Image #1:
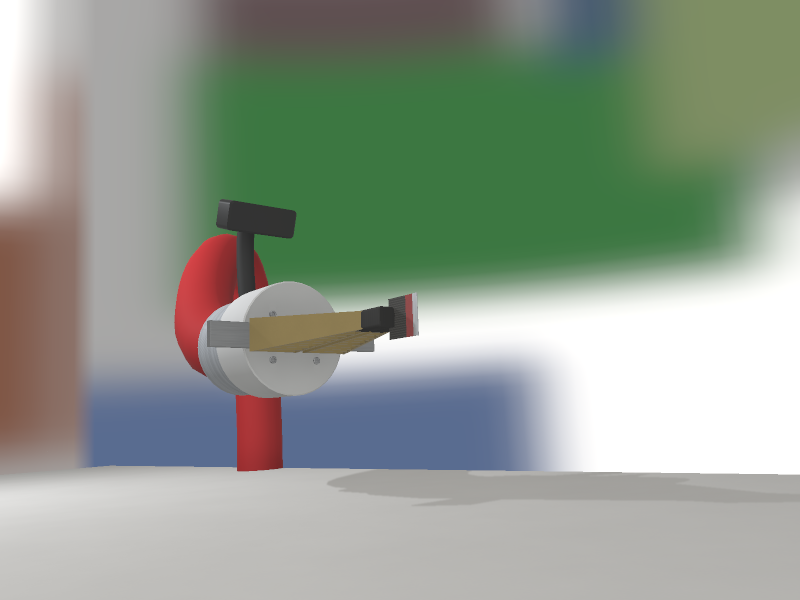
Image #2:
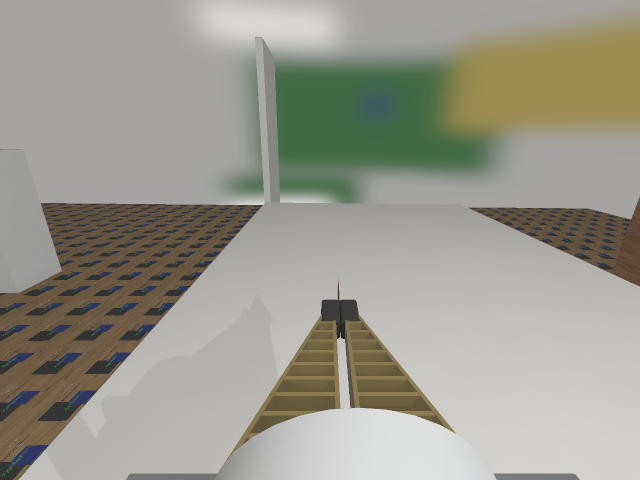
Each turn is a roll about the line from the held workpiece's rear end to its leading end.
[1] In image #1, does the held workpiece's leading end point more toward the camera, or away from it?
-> Toward
